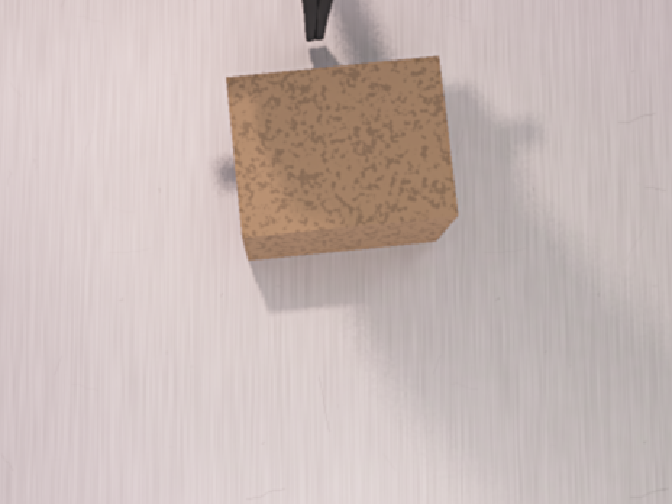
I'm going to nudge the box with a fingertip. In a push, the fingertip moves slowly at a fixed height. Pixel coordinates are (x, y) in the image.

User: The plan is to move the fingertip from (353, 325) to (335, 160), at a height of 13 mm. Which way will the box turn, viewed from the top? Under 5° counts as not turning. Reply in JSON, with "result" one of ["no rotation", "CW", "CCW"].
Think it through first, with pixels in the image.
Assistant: In the image, it goes mostly up.
The center of mass is at (337, 164). Projected to the push's height, it's at (335, 173).
The push's line passes through the center of mass.
Pushing up, through the center of mass, slides it with almost no turn.
Answer: {"result": "no rotation"}
